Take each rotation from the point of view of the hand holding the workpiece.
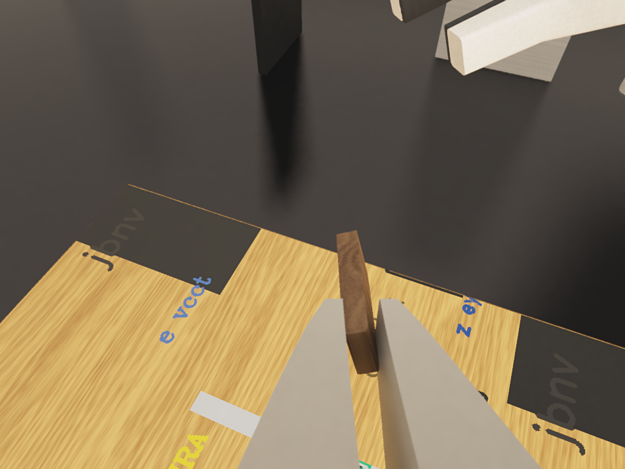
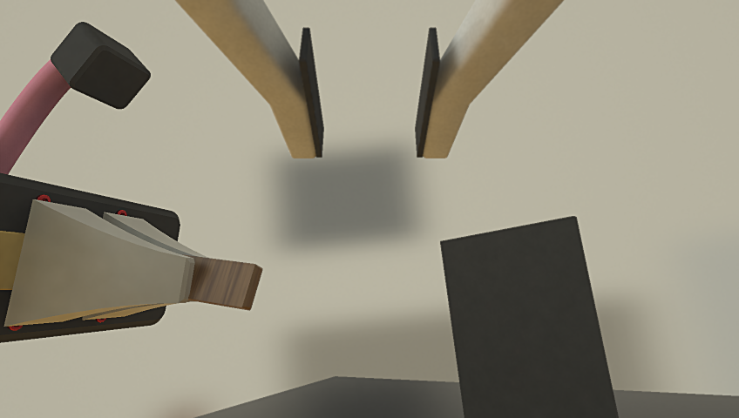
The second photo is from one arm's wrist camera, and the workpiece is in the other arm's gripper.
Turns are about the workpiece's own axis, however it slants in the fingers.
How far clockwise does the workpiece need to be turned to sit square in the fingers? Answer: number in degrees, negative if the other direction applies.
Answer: 15
